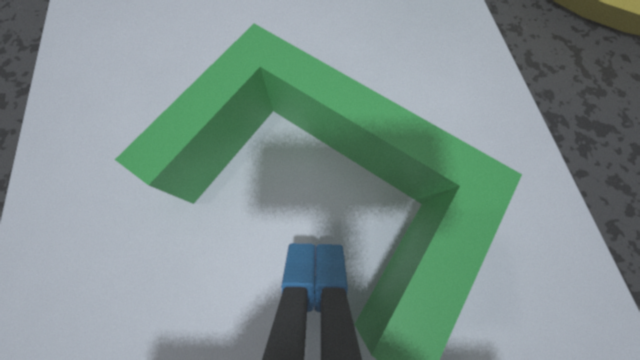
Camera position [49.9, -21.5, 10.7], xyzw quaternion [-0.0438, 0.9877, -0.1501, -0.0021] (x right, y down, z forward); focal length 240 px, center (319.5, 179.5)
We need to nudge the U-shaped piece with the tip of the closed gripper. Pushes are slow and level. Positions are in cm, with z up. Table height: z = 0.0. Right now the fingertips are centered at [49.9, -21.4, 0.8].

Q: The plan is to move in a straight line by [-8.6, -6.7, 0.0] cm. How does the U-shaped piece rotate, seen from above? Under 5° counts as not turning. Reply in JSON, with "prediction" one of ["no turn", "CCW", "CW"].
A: {"prediction": "CCW"}

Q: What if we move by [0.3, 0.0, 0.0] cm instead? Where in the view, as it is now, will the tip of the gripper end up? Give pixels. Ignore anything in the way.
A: [308, 255]

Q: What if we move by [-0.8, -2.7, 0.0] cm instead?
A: [340, 191]

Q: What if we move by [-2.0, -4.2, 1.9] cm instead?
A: [378, 142]

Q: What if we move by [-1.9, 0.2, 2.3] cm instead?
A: [376, 269]
